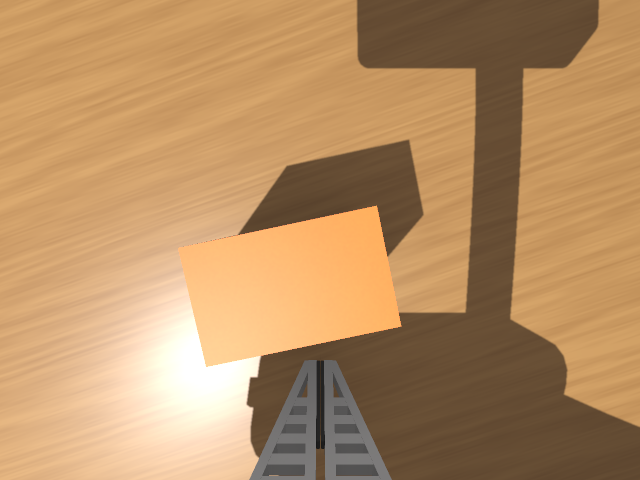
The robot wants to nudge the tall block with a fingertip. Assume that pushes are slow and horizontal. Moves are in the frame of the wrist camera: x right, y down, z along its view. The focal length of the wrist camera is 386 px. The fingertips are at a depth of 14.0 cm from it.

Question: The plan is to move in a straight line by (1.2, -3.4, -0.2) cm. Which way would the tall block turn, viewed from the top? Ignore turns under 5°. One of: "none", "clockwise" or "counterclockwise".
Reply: counterclockwise

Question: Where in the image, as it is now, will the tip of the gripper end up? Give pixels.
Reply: (353, 271)

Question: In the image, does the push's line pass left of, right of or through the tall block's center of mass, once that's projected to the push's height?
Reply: Right of it

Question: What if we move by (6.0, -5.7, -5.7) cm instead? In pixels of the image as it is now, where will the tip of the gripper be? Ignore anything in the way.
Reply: (595, 188)

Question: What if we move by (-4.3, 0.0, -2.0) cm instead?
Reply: (181, 385)
